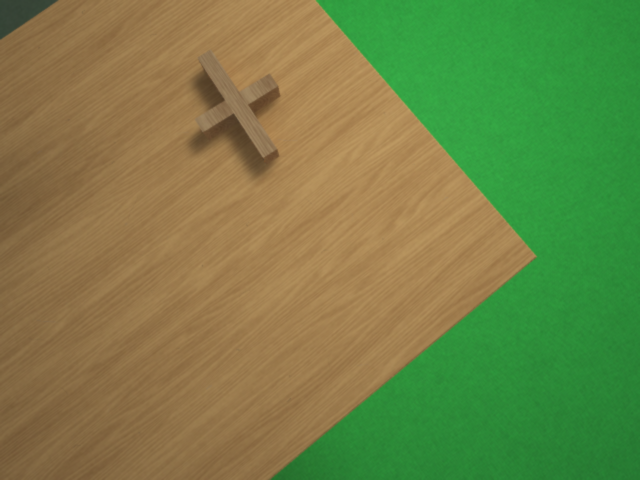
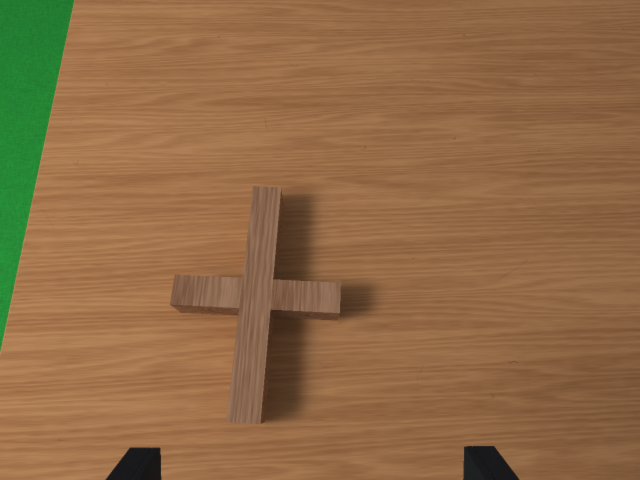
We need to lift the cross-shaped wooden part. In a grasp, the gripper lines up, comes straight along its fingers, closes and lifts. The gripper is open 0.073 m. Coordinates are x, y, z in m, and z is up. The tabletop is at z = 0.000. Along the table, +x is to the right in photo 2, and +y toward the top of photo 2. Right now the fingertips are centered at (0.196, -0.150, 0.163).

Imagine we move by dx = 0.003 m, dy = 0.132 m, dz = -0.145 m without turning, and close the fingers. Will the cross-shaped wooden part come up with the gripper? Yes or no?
No

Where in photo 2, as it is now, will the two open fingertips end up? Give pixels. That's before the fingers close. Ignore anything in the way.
(262, 218) and (374, 219)

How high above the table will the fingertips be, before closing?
0.018 m

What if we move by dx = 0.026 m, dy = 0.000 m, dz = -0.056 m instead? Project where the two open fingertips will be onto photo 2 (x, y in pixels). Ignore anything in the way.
(284, 456) and (485, 455)

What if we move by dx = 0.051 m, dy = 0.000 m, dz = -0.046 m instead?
(354, 459) and (566, 458)

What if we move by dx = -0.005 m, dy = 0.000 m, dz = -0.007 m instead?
(149, 476) and (434, 474)

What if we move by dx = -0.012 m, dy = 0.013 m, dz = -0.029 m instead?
(156, 420) and (390, 419)

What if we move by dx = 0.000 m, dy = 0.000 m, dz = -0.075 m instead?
(222, 451) and (403, 450)

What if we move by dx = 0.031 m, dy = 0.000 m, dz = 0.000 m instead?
(291, 479) and (589, 478)

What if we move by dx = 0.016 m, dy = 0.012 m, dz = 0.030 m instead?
(206, 429) and (588, 427)

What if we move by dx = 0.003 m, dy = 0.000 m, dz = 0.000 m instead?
(172, 478) and (472, 476)
